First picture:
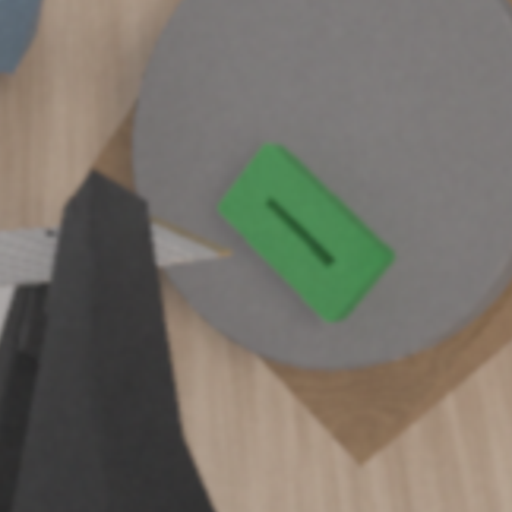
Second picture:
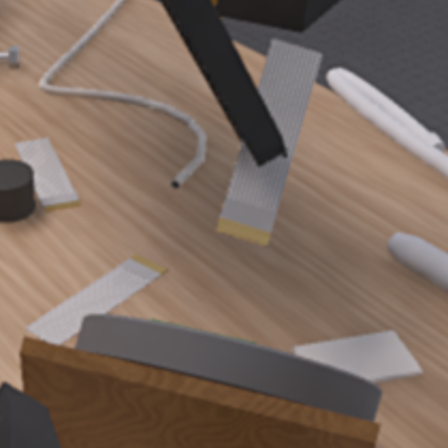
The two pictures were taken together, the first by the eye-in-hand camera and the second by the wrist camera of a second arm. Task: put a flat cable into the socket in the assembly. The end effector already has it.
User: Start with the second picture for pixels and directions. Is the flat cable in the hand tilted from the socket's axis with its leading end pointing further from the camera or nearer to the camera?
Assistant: nearer

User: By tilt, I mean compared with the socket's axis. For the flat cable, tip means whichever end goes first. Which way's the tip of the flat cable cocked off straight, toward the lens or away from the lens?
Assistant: Toward

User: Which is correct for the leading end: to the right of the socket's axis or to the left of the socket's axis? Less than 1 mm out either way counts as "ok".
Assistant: right

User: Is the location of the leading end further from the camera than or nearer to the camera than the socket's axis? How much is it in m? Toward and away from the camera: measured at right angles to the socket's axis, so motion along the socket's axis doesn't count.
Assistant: further, 0.0018 m

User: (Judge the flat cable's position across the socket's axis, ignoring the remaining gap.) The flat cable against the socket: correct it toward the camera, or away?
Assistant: toward the camera

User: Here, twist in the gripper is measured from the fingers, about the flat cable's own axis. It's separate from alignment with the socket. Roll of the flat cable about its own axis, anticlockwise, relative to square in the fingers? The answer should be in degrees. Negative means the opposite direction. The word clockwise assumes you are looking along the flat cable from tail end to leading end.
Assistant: 21

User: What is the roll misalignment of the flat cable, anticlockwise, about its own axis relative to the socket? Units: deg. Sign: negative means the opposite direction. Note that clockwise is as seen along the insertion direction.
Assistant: 21

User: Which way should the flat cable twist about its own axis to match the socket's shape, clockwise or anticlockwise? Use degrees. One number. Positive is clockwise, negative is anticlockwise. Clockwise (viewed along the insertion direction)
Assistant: 21

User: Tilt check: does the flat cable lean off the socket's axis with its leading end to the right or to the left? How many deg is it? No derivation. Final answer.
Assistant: left, 1°

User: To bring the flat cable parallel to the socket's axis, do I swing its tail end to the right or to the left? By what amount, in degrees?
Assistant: left, 1°
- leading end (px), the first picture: [193, 235]
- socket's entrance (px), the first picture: [298, 231]
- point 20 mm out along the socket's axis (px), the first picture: [240, 232]
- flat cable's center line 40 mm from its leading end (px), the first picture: [11, 256]
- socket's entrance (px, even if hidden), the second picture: [206, 334]
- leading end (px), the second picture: [241, 238]
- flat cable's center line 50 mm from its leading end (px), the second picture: [289, 73]
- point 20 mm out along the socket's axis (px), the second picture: [225, 266]
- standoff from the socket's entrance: 0.0291 m
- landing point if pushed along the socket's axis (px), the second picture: [214, 336]
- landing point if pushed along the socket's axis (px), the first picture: [283, 233]

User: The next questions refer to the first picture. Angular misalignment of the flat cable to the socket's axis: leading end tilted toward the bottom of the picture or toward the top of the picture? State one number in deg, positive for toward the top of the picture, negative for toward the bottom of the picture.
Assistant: 4

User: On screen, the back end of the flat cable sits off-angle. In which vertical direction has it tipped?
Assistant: Down

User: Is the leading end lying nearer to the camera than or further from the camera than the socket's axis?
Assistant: further

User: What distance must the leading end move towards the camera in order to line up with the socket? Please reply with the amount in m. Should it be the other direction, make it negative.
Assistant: 0.0030
